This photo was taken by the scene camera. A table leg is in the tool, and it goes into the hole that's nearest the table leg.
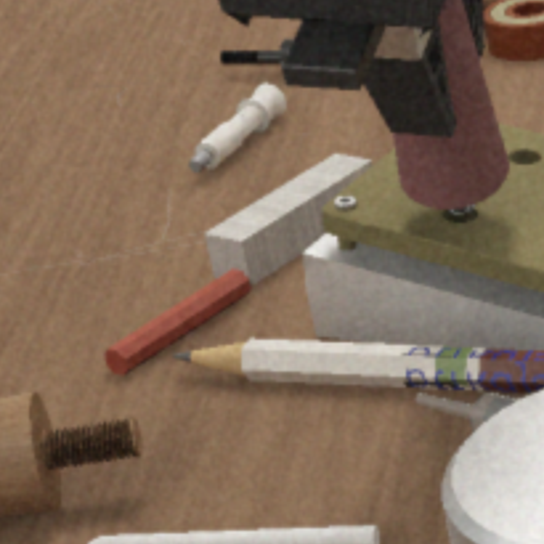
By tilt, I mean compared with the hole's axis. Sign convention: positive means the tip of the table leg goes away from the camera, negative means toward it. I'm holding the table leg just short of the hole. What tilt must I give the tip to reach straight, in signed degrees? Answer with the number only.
-15
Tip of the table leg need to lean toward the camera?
Yes
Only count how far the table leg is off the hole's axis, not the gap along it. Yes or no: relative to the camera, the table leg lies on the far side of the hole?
Yes
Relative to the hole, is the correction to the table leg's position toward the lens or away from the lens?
Toward the lens
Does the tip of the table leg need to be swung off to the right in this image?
No.
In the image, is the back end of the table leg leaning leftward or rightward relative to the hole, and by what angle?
Leftward, 8°
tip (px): (461, 204)
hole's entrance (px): (460, 214)
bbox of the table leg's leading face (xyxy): [447, 194, 476, 214]
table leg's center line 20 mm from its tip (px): (449, 146)
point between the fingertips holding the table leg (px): (438, 89)
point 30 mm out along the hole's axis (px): (458, 108)
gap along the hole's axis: 1.2 mm
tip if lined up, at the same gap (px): (460, 209)
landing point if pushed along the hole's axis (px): (461, 208)
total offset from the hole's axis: 3.0 mm
